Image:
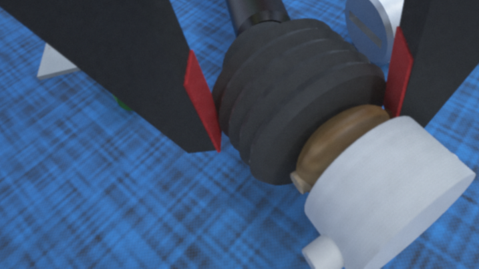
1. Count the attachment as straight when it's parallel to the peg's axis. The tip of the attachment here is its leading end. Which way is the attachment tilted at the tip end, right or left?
Left
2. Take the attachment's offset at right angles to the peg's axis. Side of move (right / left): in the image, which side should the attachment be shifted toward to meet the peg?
Right
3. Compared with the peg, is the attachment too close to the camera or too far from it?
Too close
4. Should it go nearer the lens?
No
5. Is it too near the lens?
Yes
